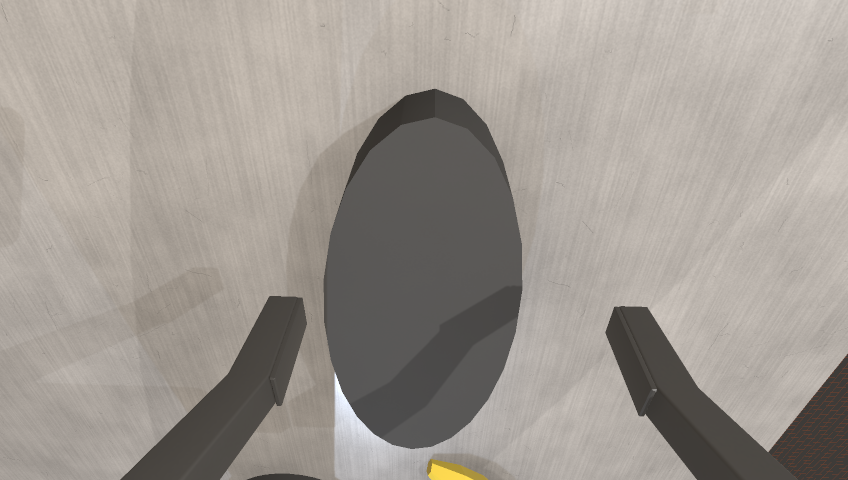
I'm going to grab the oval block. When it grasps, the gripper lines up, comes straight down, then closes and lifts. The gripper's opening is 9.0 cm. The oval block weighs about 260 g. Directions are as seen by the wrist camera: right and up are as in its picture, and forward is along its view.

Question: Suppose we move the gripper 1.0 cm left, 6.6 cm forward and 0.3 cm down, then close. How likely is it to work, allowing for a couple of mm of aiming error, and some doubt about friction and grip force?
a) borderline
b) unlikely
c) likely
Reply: c
